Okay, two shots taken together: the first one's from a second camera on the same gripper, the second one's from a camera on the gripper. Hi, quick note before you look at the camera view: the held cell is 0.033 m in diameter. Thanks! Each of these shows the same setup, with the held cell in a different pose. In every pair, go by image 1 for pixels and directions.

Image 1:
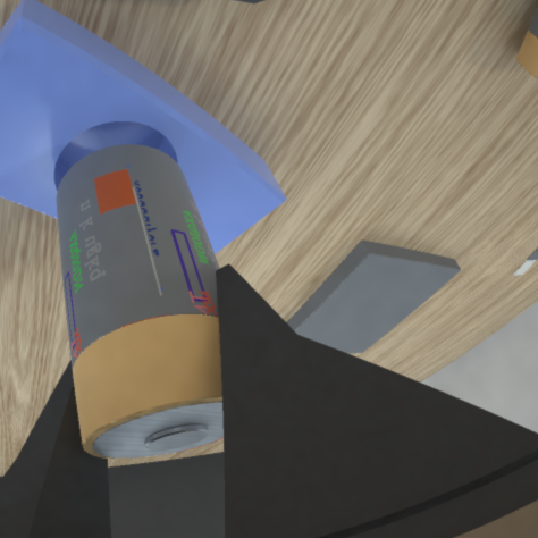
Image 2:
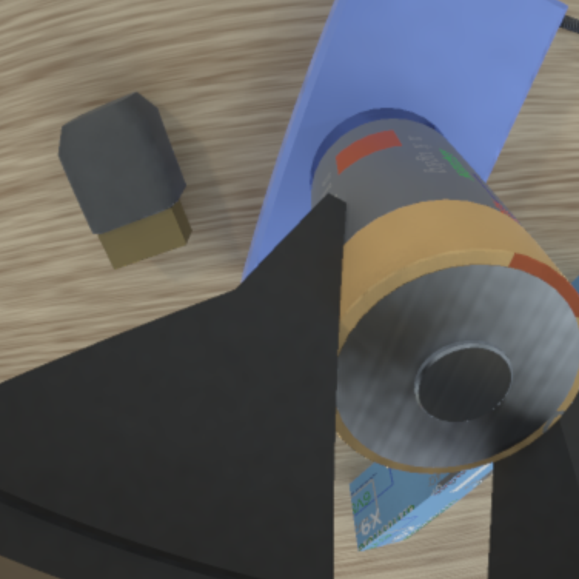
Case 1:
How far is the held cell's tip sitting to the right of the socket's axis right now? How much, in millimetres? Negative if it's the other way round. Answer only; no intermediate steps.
0
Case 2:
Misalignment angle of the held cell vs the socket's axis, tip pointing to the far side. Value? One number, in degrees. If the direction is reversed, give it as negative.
0
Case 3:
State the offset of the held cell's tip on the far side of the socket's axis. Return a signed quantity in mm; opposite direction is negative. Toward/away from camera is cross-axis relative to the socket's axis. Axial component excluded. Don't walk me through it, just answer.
0
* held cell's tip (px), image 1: (121, 196)
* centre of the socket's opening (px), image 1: (116, 173)

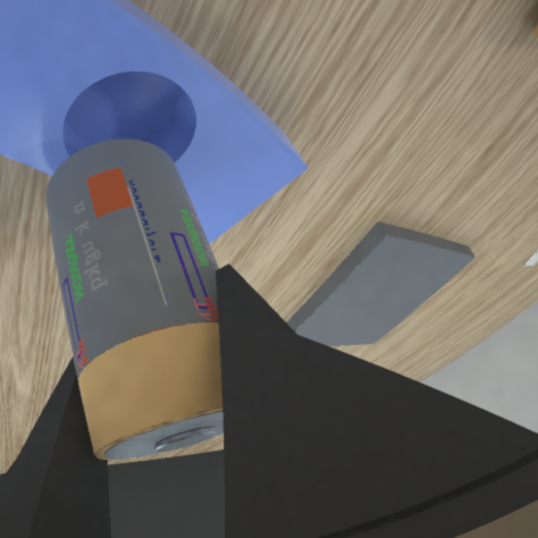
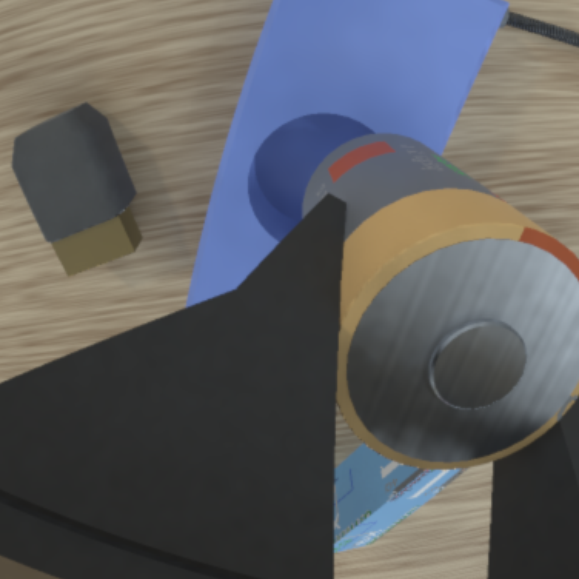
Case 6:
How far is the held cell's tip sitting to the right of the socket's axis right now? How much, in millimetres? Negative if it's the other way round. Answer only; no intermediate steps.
-8
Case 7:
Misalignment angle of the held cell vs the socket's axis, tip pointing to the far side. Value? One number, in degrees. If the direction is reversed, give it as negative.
-5
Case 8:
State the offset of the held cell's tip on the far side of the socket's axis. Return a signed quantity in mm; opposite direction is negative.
+9
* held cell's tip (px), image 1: (112, 190)
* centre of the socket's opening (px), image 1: (130, 130)

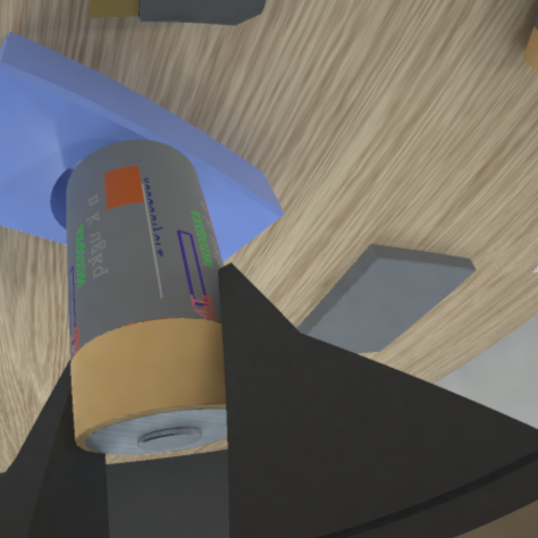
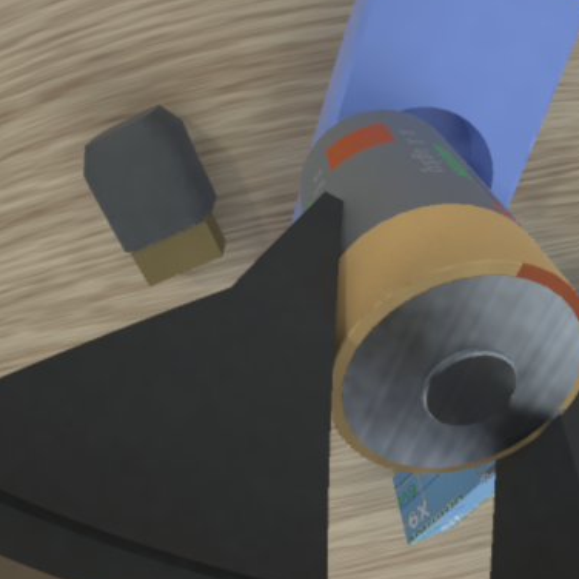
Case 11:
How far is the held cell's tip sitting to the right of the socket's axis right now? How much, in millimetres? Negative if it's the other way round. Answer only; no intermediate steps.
+6
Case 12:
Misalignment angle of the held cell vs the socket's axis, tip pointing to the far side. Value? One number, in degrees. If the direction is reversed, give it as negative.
-1
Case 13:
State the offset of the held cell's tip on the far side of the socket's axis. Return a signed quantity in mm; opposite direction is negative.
-9
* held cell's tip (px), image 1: (132, 191)
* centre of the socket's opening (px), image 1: (110, 200)

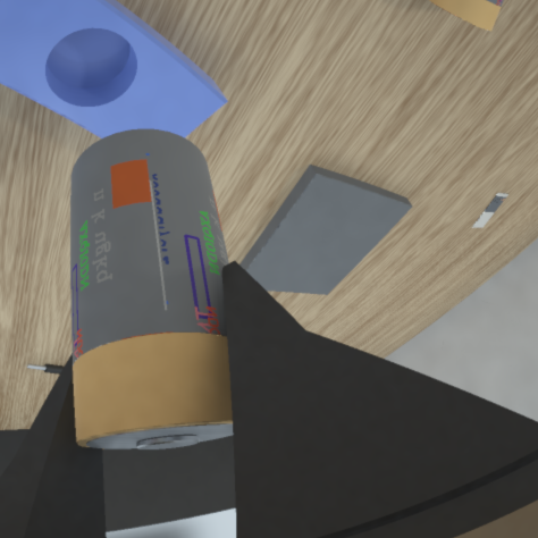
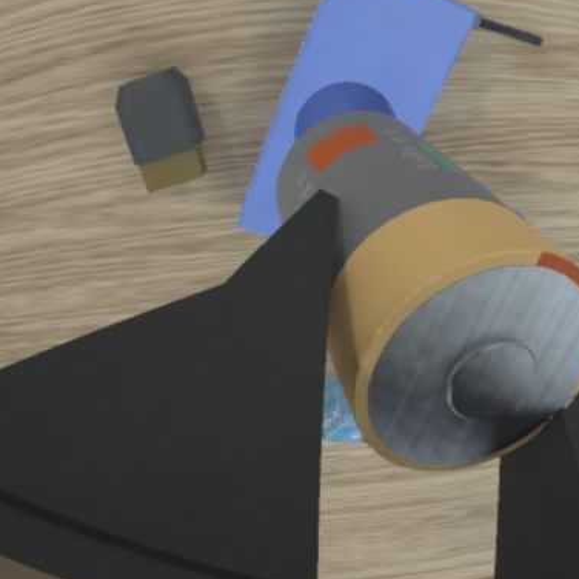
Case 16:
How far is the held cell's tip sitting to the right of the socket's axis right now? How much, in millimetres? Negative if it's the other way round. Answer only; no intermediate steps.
+5
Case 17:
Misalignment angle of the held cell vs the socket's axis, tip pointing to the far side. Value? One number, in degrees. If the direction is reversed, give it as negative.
-8
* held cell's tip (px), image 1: (139, 178)
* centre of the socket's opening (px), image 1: (91, 69)

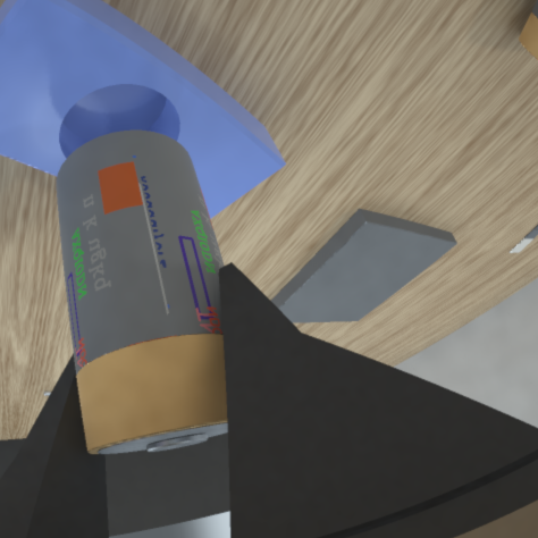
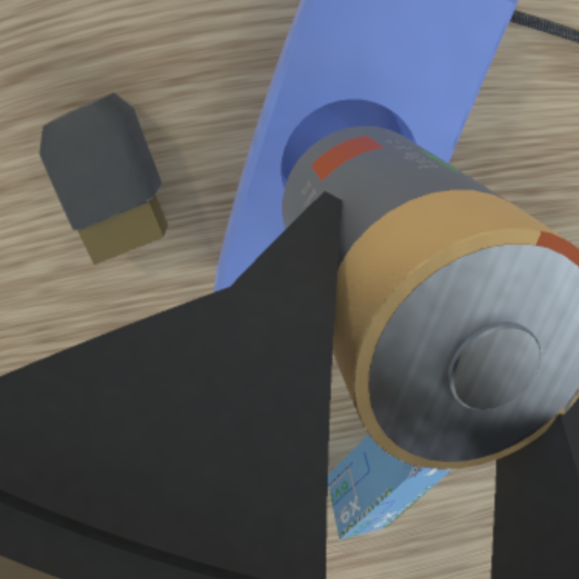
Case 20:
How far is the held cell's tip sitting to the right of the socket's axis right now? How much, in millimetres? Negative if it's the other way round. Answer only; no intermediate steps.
-1
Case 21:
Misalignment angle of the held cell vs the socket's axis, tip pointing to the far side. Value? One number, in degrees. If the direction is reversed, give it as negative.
-5
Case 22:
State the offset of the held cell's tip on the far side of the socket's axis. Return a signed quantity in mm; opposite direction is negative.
-2
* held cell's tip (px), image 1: (125, 179)
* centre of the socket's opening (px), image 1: (120, 134)

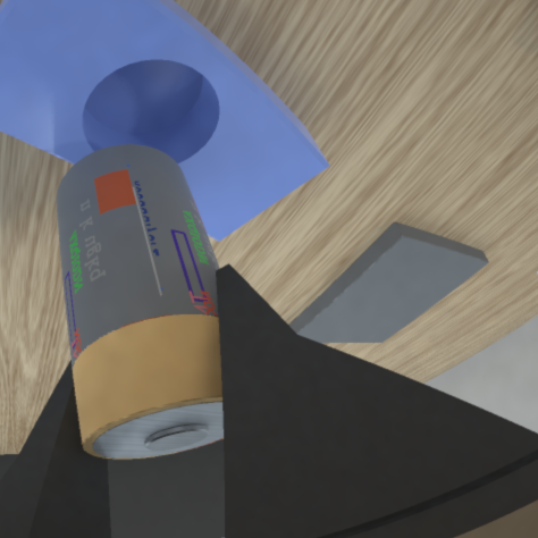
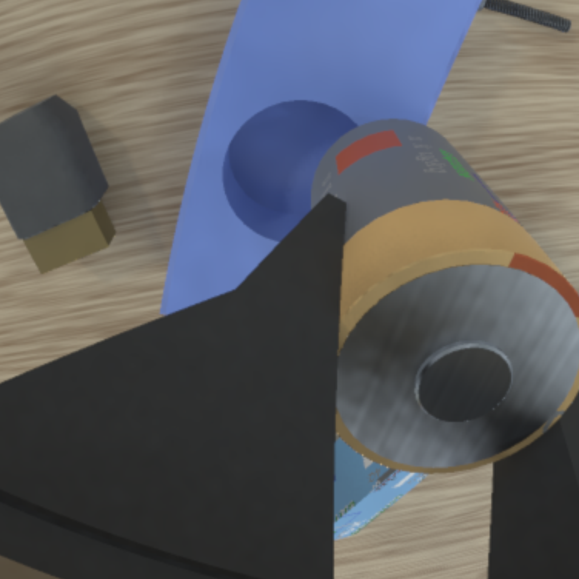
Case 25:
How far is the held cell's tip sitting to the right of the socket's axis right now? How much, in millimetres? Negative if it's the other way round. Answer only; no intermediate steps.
-11
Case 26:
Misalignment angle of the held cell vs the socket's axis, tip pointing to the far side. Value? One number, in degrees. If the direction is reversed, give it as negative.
+2
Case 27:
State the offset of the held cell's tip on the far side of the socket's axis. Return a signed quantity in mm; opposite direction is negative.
+15
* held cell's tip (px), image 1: (121, 196)
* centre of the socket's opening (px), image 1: (152, 119)
